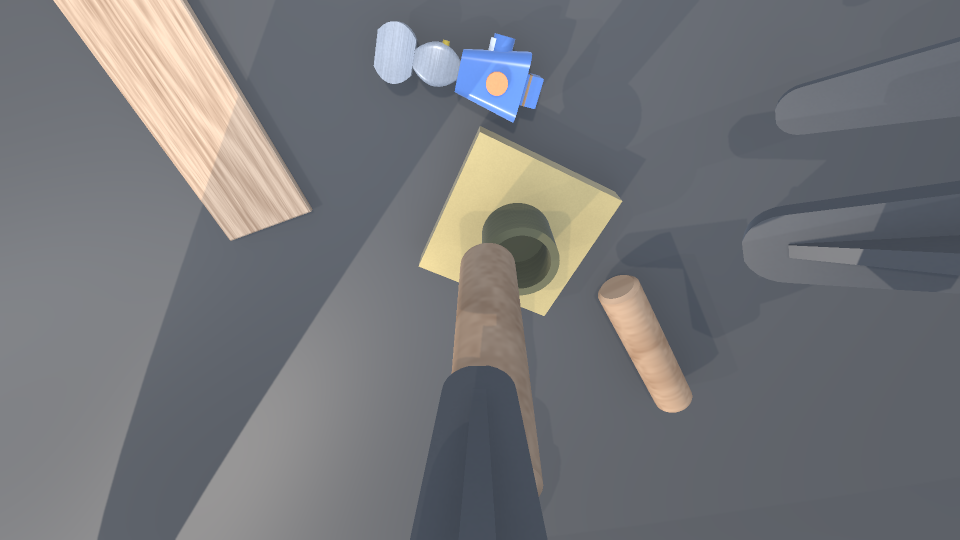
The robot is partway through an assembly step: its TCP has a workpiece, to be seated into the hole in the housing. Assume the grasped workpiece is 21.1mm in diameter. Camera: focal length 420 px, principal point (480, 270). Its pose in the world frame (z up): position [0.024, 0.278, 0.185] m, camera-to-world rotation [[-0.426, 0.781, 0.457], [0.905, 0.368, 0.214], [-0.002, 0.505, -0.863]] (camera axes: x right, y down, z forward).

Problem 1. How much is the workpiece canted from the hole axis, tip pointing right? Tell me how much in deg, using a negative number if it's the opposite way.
0

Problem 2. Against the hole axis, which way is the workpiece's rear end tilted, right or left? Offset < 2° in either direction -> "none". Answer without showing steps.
none

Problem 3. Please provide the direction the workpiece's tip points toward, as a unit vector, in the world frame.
[-0.04, -0.02, -1.00]

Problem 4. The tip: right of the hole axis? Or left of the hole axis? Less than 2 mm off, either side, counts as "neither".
Left

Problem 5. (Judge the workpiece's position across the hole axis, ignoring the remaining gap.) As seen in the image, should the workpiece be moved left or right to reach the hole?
Right

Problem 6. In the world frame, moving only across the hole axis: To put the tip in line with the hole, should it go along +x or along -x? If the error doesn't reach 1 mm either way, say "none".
-x

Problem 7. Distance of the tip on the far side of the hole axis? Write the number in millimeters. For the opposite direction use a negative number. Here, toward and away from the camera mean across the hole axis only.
-4.2

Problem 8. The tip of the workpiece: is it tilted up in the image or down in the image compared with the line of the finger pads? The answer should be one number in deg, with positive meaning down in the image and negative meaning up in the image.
-4

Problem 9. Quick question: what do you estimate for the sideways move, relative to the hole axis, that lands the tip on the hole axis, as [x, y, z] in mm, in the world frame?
[-3.3, 13.2, 0.0]

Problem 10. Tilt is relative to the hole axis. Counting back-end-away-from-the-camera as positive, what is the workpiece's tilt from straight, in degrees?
2 degrees

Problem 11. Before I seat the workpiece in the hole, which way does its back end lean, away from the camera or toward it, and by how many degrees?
Away from the camera, by 2 degrees.
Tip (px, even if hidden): (487, 264)
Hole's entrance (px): (520, 263)
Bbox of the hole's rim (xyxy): [490, 235, 550, 288]
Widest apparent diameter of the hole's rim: 61 px
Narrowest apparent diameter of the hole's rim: 52 px
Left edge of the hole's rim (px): (490, 266)
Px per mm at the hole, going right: 2.5
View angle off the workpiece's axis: 32°
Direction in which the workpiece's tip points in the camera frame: [0.00, -0.54, 0.84]
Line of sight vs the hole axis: 30°
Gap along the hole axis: 5.6 mm
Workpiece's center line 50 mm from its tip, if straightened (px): (490, 350)
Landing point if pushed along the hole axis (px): (487, 257)
